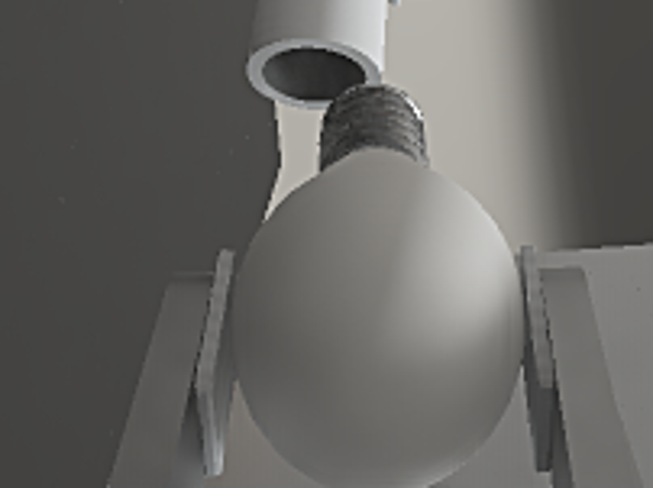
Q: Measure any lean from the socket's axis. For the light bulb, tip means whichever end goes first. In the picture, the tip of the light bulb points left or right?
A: left
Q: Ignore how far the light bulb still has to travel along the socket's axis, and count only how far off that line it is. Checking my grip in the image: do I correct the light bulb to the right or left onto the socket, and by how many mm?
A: Left, 8.4 mm
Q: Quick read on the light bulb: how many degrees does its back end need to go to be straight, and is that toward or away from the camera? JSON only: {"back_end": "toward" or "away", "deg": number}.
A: {"back_end": "away", "deg": 27}
